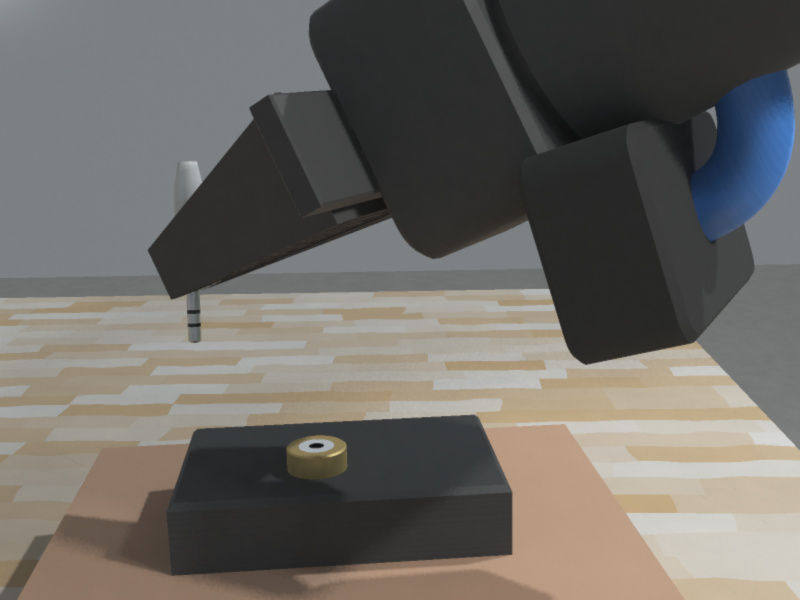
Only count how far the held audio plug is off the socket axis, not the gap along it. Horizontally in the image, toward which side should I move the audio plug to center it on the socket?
The right.
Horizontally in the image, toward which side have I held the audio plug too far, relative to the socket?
The left.
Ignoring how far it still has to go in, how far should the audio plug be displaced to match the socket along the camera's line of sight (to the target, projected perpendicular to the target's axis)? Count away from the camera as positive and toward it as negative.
-22.8 mm
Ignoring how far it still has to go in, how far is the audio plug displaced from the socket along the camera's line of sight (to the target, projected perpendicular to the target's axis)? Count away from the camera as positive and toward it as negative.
+22.8 mm
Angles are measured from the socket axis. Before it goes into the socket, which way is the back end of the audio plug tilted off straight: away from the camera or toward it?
The back end is tilted 9° away from the camera.
